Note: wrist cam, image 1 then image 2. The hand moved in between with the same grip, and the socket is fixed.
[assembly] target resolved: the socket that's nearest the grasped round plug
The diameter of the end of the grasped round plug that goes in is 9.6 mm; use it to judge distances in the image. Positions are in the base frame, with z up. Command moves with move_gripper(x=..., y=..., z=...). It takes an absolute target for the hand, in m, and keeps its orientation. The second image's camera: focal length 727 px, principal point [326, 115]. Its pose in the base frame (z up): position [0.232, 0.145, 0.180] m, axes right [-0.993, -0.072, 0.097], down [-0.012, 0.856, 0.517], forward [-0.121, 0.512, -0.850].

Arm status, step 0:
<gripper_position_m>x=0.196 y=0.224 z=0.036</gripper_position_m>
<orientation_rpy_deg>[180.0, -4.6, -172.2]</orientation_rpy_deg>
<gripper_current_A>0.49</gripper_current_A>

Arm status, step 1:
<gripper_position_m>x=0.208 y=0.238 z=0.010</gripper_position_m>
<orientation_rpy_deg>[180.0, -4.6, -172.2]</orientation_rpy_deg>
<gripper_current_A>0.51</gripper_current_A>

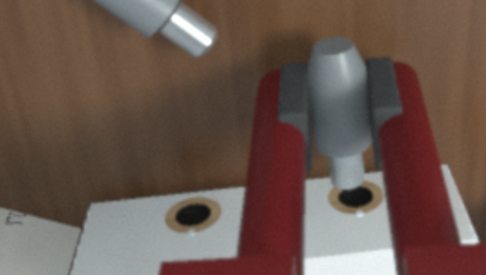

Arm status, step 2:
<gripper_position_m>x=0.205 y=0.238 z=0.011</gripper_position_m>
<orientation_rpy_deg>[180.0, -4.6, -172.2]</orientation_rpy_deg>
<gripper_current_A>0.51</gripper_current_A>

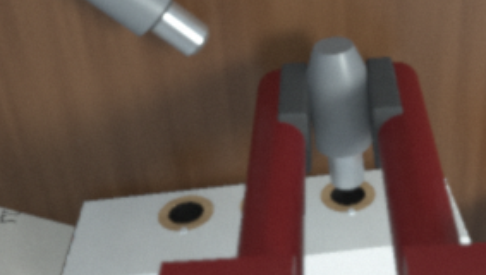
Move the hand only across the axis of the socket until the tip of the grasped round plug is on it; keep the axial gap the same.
move_gripper(x=0.205, y=0.238, z=0.008)

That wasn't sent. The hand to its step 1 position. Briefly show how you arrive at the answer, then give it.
Now at x=0.205 y=0.238 z=0.011
Move by x=0.003 y=0.000 z=-0.001
x: 0.205 + 0.003 = 0.208
y: 0.238 + 0.000 = 0.238
z: 0.011 - 0.001 = 0.010
=> move_gripper(x=0.208, y=0.238, z=0.010)
